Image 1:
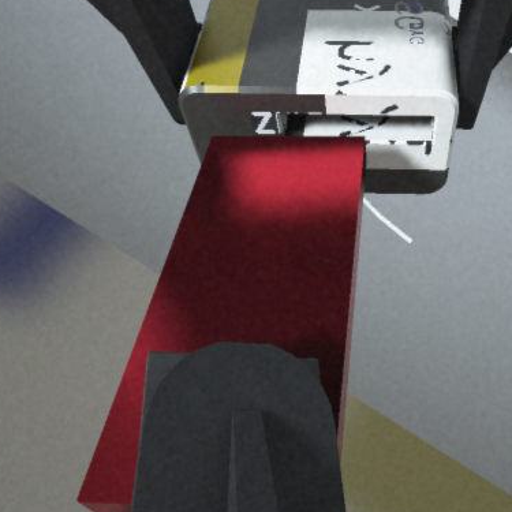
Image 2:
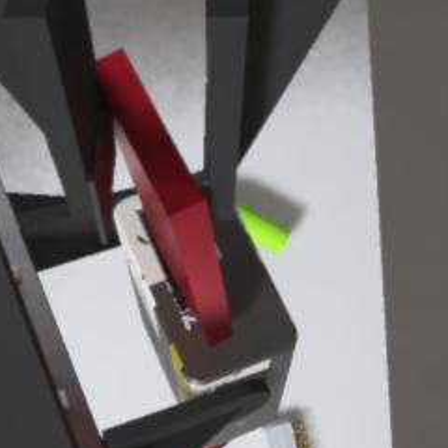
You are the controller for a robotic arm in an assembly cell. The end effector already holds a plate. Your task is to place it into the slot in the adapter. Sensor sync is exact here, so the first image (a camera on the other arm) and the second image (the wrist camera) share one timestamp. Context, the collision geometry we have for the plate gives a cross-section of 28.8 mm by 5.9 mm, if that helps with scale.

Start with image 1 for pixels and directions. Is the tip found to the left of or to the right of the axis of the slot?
left
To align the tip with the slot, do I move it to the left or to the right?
right
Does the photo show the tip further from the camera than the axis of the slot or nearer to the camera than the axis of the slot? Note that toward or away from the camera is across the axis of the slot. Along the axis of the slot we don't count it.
further
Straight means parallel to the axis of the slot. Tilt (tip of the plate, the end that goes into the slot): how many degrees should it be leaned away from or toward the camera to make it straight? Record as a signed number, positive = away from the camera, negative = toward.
-5°
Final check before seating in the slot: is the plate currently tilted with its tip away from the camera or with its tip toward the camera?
It is tilted with its tip 5° away from the camera.
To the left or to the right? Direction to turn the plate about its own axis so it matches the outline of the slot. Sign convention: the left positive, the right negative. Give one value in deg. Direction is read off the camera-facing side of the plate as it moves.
-3
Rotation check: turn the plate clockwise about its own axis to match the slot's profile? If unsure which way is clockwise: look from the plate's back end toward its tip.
yes
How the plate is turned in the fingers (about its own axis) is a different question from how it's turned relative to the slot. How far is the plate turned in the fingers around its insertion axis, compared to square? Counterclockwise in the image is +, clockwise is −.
27°
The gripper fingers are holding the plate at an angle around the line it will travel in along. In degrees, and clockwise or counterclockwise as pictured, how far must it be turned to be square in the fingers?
27 degrees, clockwise
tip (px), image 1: (290, 147)
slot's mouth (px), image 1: (357, 129)
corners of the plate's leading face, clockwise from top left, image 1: (212, 135), (365, 134), (366, 159), (220, 159)
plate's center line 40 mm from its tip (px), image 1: (250, 326)
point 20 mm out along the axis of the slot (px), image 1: (353, 209)
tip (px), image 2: (194, 289)
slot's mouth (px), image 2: (171, 253)
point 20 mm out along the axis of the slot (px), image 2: (164, 210)
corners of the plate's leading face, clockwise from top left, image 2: (156, 243), (178, 232), (233, 336), (210, 348)
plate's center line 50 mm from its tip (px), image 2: (160, 181)
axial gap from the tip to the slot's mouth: 4.3 mm
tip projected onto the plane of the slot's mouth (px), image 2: (194, 296)
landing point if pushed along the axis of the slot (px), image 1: (292, 131)
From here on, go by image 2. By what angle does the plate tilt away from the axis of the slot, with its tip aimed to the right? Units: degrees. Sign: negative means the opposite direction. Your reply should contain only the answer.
+5
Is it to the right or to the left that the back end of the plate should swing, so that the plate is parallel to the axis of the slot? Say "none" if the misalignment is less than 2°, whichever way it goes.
right
